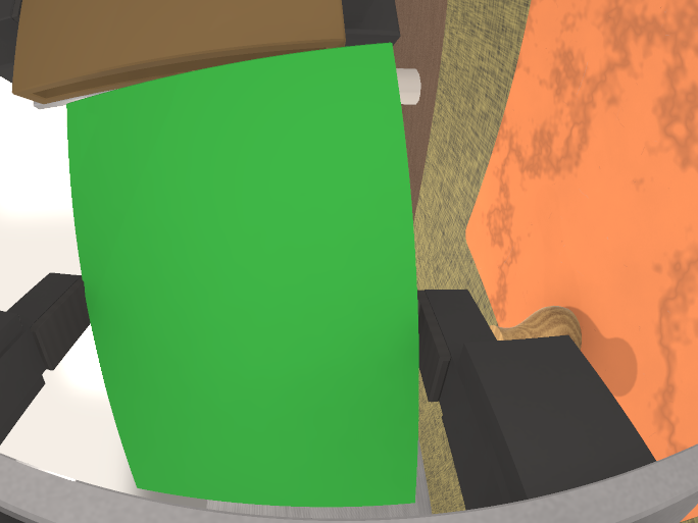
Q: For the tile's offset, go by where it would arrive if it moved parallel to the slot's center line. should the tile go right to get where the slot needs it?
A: no

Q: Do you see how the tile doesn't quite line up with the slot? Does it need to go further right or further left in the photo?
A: It needs to go further left.

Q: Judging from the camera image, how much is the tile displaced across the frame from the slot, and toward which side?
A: 9.5 mm toward the right

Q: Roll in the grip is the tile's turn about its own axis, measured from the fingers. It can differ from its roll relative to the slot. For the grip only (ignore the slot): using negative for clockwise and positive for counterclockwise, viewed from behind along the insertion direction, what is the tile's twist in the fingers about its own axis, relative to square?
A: 5°

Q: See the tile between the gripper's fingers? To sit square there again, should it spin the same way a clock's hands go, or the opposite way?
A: It should spin the same way as a clock's hands, by 5°.

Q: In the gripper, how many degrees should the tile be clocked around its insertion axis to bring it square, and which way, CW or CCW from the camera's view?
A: 5° CW

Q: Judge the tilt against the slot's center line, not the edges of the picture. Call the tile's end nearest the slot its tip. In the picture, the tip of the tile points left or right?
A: left

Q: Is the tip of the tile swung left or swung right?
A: It's swung left.

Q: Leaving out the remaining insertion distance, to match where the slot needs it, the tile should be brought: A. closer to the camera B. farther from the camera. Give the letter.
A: B

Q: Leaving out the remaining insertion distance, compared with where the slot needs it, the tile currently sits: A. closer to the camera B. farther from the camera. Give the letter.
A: A

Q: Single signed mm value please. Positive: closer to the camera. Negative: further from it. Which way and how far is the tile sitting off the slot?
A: 10.6

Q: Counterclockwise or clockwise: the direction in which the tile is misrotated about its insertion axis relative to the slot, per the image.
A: counterclockwise

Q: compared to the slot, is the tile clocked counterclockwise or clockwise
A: counterclockwise

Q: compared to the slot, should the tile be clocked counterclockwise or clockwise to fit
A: clockwise
